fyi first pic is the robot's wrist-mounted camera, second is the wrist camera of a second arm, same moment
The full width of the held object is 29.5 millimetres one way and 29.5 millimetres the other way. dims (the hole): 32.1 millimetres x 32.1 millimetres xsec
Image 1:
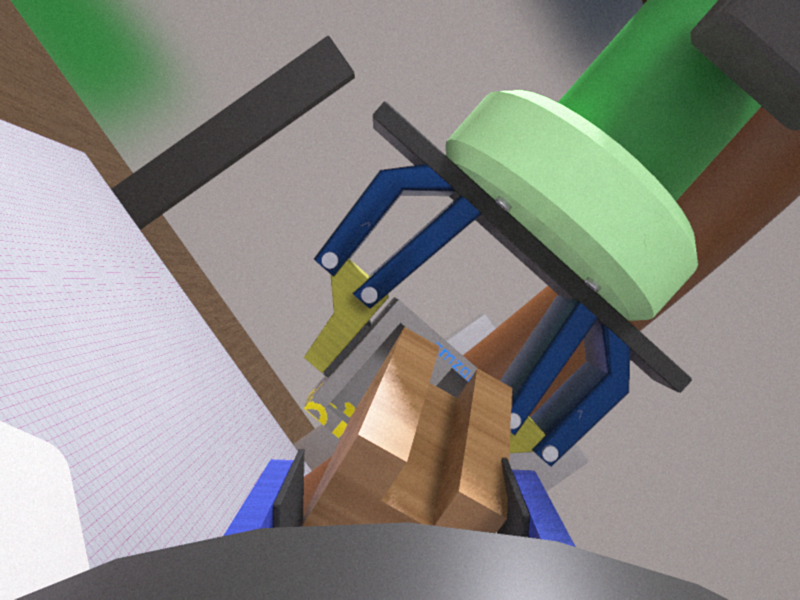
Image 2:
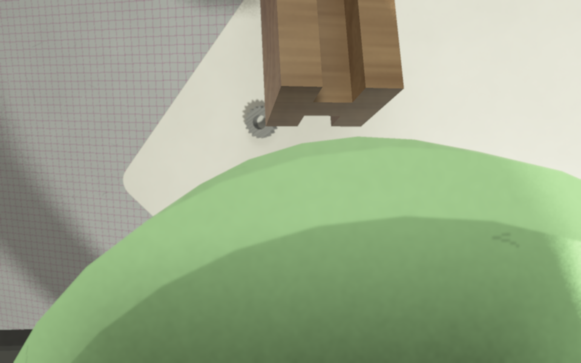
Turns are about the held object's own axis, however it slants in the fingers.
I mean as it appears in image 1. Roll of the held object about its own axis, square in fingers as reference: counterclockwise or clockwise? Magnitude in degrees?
clockwise, 26 deg
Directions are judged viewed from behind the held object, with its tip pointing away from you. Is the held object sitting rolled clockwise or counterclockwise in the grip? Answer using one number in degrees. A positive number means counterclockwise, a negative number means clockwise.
-26
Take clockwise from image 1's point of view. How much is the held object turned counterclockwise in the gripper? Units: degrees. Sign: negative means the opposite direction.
-26
